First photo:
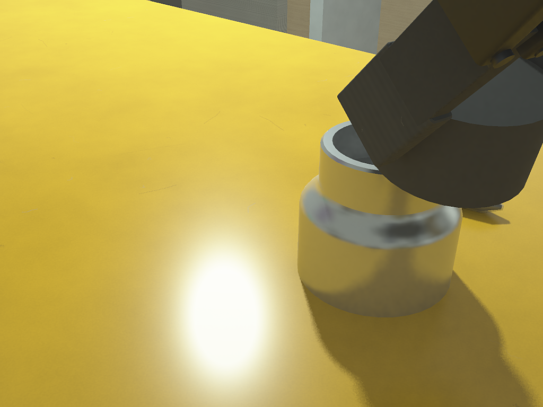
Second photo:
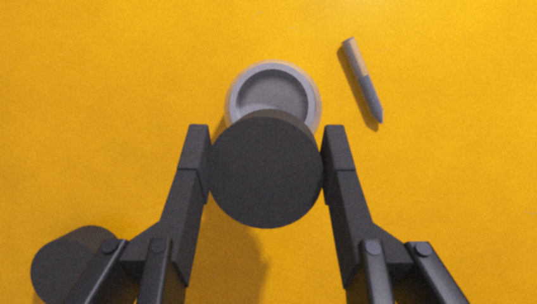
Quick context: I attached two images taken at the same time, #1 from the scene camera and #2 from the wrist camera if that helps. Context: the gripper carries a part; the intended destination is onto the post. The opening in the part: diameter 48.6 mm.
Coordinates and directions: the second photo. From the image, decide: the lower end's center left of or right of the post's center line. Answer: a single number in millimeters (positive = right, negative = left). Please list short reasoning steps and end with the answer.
Lower end at (269,157), post at (271,106)
Gap along the axis ≈ 5.0 mm
Pushed straight on, it lands at (269,156)
Its miss has a component of 2.0 px left
Scale that way ≈ 1.84 px/mm
Offset = 2.0 / 1.84 = 1.1 mm
Answer: -1.1

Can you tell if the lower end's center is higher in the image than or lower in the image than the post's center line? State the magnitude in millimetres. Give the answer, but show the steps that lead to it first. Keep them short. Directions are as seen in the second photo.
Lower end at (269,157), post at (271,106)
Gap along the axis ≈ 5.0 mm
Pushed straight on, it lands at (269,156)
Its miss has a component of 50.3 px down in the image
Scale that way ≈ 1.85 px/mm
Offset = 50.3 / 1.85 = 27.2 mm
Answer: Lower, 27.2 mm

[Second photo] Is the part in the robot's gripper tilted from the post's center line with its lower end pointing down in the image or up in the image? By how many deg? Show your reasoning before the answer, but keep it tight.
Lower end at (269,157)
20 mm back along its center line: (265,168)
If it were straight, that would be at (268,161)
The difference has a component of 7.7 px down in the image
At about 2.14 px/mm, that's 7.7 / 2.14 = 3.6 mm
Its top leans asin(3.6 / 20) = 10° that way, so its lower end points up in the image
Answer: Up, 10°
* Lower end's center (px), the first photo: (446,157)
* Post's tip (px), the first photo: (386,142)
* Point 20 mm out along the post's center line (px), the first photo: (392,90)
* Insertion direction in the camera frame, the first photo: [-0.01, 0.86, 0.51]
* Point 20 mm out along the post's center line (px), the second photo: (271,102)
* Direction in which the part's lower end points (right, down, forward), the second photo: [0.11, -0.25, 0.96]
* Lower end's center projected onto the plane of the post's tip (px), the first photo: (444,170)

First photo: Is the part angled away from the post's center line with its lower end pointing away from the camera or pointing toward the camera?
Away

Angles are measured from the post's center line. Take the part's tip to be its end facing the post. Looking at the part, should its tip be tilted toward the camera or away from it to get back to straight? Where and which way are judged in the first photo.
toward

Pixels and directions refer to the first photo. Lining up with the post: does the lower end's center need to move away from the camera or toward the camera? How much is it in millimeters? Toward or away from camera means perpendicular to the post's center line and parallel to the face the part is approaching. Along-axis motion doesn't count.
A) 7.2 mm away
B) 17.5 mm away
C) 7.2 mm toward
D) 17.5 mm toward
B
